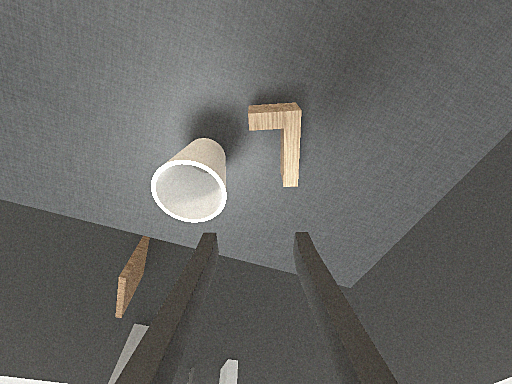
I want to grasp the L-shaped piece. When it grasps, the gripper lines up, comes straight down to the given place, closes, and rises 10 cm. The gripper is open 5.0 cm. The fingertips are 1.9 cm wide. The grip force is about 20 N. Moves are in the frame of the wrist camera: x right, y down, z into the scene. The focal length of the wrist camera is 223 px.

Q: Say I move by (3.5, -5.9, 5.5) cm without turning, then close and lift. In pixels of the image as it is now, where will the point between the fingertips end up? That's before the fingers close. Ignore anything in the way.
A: (294, 163)

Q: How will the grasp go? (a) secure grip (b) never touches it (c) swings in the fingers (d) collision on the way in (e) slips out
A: b

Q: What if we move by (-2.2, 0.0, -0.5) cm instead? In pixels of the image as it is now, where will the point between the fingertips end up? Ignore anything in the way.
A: (220, 244)

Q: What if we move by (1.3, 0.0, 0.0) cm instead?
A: (275, 242)
